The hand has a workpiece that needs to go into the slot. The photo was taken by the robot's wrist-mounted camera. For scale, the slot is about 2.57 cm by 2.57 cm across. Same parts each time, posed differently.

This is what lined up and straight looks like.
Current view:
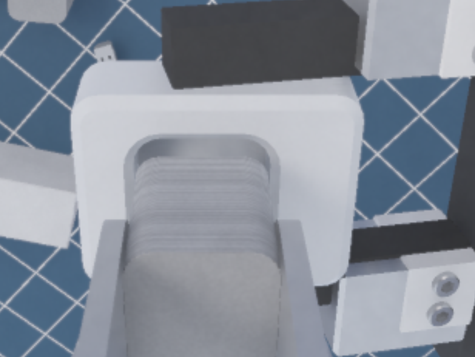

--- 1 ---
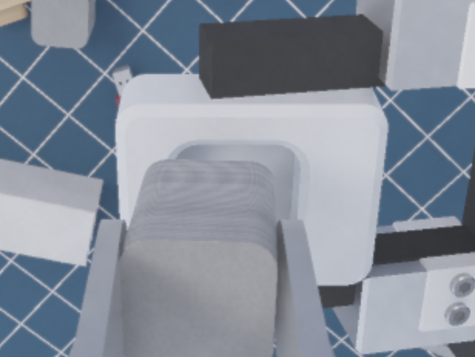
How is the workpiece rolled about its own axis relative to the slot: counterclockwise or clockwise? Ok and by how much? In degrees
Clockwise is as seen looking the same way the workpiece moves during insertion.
0°
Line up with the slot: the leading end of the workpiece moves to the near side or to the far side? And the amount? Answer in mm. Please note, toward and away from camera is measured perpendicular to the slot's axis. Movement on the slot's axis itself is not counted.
Far side, 5 mm
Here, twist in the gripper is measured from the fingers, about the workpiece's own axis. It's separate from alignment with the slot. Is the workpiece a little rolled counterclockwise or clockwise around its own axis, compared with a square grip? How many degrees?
0°
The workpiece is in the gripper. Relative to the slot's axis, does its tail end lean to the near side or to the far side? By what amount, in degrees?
Near side, 3°

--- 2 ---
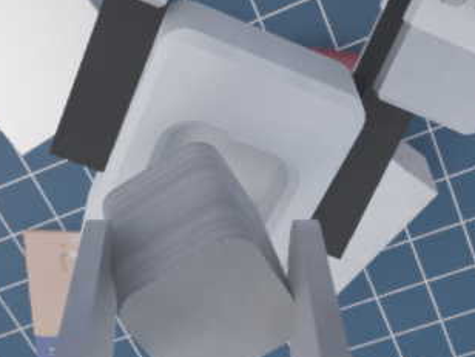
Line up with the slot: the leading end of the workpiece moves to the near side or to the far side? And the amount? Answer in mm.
Far side, 3 mm
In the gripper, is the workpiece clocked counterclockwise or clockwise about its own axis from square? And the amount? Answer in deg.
Counterclockwise, 30°
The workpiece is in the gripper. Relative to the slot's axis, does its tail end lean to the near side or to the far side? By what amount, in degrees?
Far side, 1°

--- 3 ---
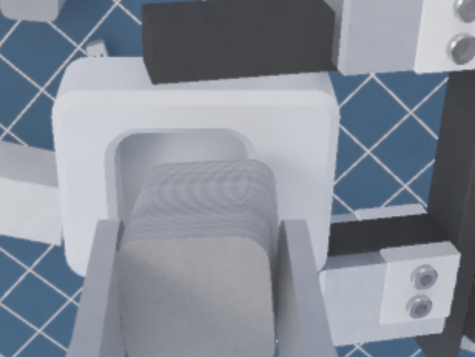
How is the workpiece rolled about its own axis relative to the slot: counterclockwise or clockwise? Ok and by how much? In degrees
Counterclockwise, 6°
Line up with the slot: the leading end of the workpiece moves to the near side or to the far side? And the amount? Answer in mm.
Near side, 1 mm
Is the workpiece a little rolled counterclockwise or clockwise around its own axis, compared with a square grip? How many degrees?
Counterclockwise, 6°
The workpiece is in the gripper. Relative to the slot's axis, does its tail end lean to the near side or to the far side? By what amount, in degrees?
Near side, 5°

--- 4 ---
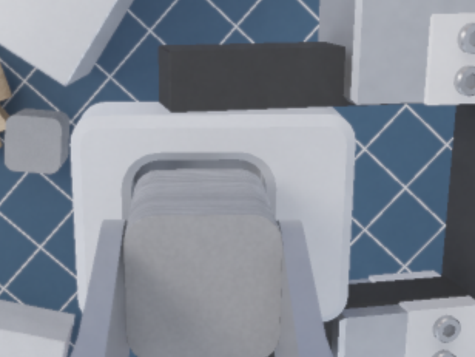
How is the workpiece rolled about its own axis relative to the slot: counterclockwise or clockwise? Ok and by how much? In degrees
0°
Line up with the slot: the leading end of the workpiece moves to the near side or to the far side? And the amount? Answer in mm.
0 mm
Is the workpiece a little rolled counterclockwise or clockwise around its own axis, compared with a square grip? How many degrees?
0°
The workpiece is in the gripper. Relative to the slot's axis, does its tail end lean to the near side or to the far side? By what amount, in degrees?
0°

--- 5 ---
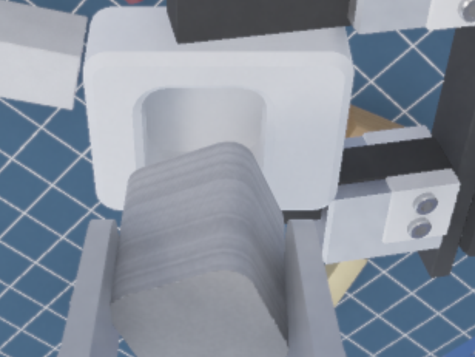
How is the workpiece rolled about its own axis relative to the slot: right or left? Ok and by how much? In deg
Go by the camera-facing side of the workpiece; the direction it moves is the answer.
Left, 24°
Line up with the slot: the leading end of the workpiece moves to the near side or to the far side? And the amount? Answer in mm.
Far side, 6 mm
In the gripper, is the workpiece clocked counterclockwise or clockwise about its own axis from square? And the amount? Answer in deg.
Counterclockwise, 24°
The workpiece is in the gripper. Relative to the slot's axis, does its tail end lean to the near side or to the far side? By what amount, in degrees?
Near side, 1°

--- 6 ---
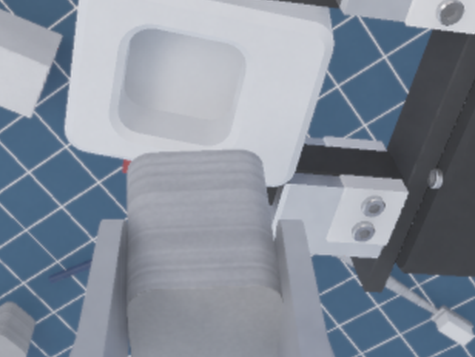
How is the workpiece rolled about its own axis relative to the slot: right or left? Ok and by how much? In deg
Left, 11°
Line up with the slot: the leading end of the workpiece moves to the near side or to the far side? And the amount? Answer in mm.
Near side, 1 mm
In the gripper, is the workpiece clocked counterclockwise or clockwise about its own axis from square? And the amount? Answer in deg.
0°
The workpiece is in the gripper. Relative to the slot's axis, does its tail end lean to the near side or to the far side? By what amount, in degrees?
Far side, 8°

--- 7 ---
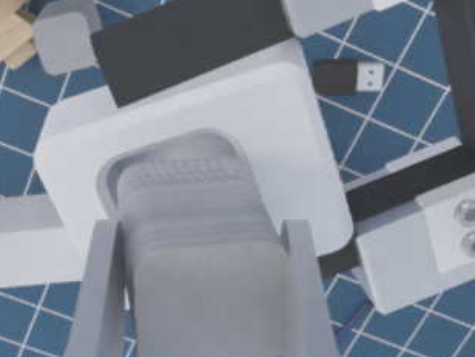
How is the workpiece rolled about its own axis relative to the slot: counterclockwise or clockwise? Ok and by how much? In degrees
Clockwise, 19°
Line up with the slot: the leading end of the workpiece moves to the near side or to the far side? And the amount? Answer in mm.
0 mm
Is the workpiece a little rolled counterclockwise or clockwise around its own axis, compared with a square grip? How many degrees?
0°
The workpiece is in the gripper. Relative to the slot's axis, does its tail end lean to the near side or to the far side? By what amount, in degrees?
Near side, 3°
